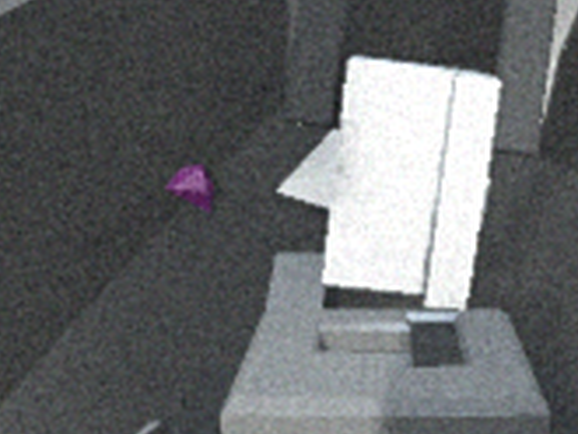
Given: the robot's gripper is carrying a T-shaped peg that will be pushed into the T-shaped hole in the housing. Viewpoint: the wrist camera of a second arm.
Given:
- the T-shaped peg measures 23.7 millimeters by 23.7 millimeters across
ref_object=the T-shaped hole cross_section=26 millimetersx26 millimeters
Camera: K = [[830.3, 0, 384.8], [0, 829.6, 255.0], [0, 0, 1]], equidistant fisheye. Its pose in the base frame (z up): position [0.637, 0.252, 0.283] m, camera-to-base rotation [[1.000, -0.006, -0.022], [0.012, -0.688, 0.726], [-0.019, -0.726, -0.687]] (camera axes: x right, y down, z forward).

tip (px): [390, 284]
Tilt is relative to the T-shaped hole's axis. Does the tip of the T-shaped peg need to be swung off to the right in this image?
Yes.
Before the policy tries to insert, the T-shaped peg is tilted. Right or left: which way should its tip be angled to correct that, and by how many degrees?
Right, 7 degrees
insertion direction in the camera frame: [0.00, 0.97, 0.25]
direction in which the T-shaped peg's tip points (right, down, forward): [-0.12, 0.96, 0.25]
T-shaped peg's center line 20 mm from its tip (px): [405, 174]
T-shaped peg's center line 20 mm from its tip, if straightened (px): [390, 173]
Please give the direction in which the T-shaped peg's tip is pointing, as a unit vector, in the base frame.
[-0.13, -0.48, -0.87]
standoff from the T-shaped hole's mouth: 10.8 mm
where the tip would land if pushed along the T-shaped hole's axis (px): [390, 342]
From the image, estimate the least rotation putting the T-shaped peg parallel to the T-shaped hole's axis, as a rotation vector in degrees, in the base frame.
[0, -6, 3]
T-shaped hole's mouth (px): [389, 337]
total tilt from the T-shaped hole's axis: 7 degrees
